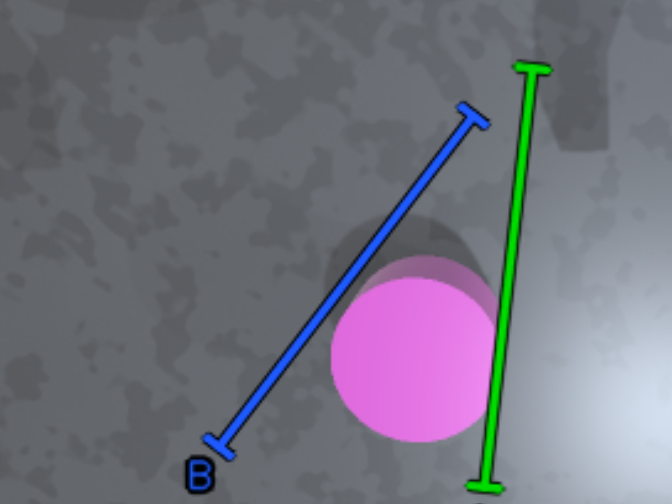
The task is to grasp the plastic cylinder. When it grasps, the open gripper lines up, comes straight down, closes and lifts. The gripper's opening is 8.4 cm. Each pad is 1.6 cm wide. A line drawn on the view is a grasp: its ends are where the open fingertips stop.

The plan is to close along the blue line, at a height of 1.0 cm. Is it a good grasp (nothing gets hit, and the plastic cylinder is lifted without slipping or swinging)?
No.
